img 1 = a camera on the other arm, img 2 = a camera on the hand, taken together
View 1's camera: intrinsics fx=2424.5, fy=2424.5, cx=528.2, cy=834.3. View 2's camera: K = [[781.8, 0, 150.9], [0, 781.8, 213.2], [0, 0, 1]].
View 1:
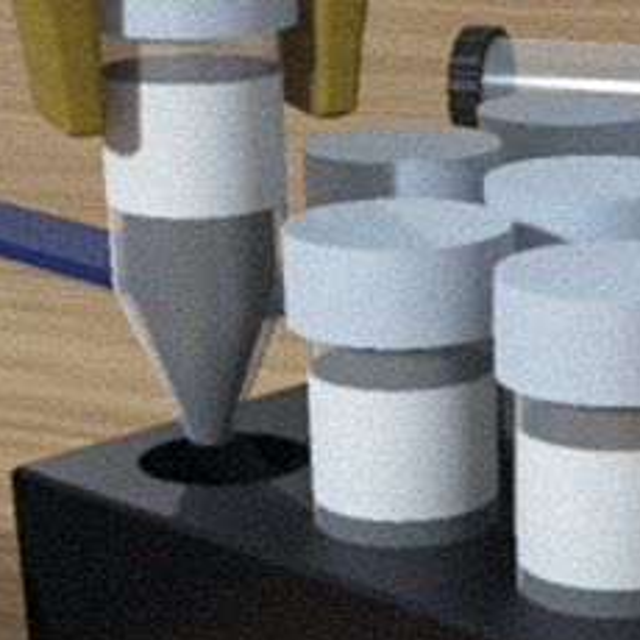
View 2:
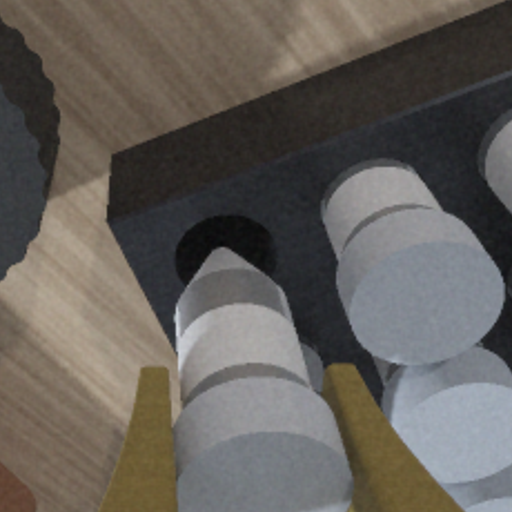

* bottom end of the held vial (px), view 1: (211, 438)
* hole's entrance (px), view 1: (225, 458)
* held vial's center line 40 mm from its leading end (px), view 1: (191, 88)
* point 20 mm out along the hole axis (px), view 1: (214, 289)
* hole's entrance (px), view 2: (225, 259)
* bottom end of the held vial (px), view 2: (221, 258)
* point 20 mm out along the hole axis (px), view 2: (236, 320)
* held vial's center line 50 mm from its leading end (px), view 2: (256, 454)
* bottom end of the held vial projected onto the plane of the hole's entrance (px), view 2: (220, 252)
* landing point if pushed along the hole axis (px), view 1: (212, 455)
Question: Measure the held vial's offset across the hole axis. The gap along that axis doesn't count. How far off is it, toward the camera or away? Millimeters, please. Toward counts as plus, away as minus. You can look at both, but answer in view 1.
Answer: -1.3 mm
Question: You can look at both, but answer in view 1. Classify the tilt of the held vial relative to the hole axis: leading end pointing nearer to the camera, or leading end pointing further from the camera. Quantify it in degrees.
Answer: 0°
